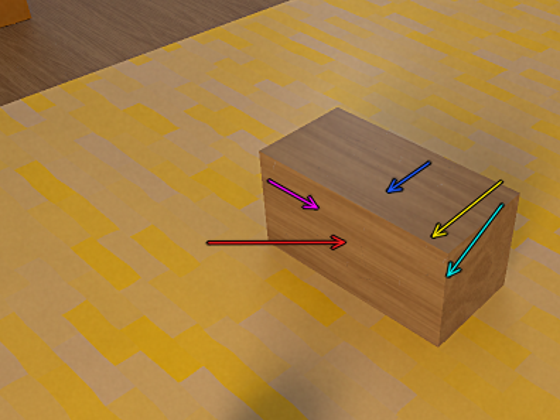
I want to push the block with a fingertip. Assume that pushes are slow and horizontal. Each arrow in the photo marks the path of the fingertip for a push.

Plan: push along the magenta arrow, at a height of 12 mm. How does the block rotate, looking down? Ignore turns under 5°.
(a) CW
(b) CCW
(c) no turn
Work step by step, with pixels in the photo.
The push goes from (269, 180) to (316, 207).
In the photo, it goes mostly right.
The center of mass is at (384, 219). Projected to the push's height, it's at (383, 245).
The push's line passes through the center of mass.
Pushing right, through the center of mass, slides it with almost no turn.
Answer: c
